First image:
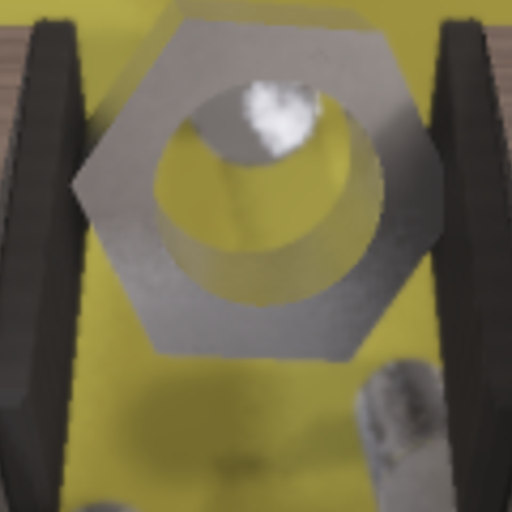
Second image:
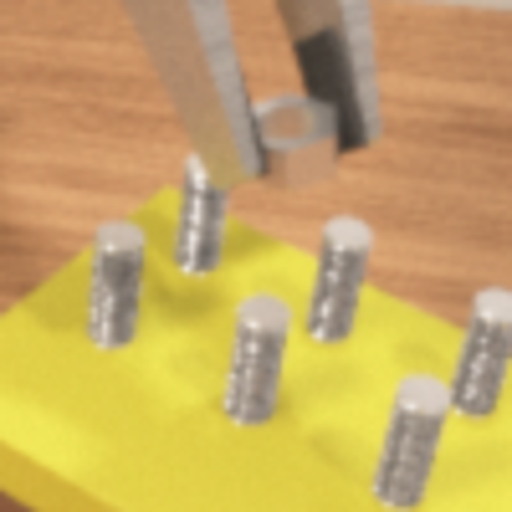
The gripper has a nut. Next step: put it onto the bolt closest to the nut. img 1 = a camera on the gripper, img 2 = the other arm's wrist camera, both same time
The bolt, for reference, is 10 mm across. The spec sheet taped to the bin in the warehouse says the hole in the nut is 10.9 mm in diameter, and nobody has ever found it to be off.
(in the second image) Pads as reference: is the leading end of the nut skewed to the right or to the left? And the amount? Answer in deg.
Hard to tell from this view: somewhere between 17 deg left and 11 deg right. I'd look again from closer, or from another side.
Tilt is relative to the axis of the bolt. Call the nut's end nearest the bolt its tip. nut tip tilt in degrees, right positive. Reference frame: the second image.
10
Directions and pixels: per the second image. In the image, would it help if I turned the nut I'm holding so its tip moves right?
No
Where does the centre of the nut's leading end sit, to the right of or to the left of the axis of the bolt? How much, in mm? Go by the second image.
Left, 0.1 mm
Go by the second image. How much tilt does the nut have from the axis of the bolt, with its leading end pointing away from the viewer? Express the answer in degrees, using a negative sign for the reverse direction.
-2
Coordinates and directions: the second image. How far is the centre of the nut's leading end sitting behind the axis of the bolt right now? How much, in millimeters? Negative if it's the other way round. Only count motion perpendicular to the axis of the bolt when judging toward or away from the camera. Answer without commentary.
0.2
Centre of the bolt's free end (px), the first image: (252, 103)
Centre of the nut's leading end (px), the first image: (248, 152)
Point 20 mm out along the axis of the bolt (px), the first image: (251, 126)
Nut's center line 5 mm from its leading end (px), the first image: (260, 176)
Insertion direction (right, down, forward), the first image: [0.00, -0.02, 1.00]
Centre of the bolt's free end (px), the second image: (265, 311)
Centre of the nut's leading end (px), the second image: (289, 164)
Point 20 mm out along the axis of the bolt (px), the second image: (279, 226)
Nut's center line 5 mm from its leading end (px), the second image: (288, 139)
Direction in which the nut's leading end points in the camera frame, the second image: [0.08, 0.78, 0.62]
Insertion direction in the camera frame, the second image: [-0.08, 0.75, 0.66]
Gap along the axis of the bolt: 33.4 mm
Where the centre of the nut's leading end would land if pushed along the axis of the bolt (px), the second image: (265, 310)
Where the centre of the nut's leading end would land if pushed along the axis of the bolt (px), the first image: (251, 106)
